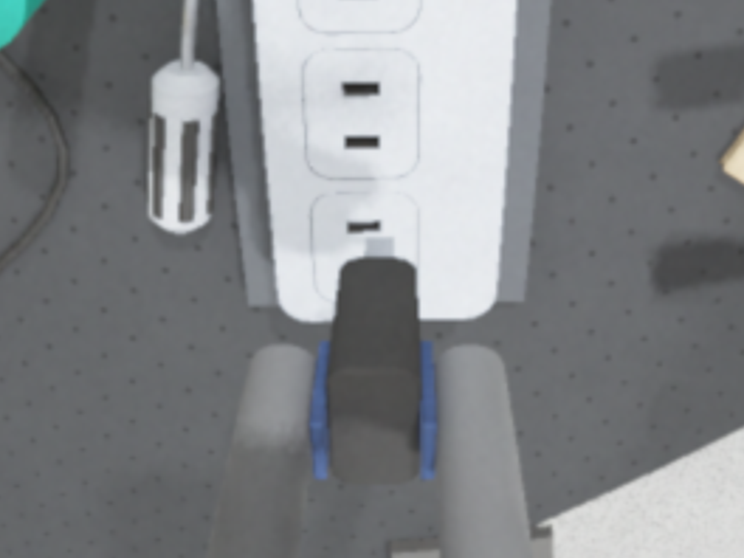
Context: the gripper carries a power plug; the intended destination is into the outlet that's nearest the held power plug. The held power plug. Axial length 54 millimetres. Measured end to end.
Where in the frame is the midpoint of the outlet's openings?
x=364, y=249

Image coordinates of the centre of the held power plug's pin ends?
x=380, y=265

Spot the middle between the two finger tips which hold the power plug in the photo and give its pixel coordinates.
x=376, y=366

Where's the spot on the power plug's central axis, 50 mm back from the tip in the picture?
x=374, y=416

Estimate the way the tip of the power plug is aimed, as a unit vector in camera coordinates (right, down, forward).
[0.00, -0.51, 0.86]

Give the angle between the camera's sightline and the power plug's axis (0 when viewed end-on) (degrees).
31°

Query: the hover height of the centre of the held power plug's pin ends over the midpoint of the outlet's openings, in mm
16.2 mm

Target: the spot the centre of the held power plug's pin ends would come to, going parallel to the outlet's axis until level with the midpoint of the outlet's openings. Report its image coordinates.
x=379, y=225

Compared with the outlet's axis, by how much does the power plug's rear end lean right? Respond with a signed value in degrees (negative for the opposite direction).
-2

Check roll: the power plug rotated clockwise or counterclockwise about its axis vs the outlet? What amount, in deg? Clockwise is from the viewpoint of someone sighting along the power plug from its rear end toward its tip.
0°

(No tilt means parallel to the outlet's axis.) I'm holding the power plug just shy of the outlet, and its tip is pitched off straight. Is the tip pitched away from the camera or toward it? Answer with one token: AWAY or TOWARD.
AWAY

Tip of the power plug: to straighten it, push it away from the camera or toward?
Toward

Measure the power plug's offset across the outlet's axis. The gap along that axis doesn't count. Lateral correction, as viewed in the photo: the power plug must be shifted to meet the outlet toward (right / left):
Left

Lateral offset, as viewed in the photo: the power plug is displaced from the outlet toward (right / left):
Right

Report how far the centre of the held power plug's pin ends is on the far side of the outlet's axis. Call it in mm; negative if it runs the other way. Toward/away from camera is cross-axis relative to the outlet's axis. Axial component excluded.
-6.8

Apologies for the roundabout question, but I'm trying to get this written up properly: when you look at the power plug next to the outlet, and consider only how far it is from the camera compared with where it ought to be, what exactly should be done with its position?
Move it farther from the camera

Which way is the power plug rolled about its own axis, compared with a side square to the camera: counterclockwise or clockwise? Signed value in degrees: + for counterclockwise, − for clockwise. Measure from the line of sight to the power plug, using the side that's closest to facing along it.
3
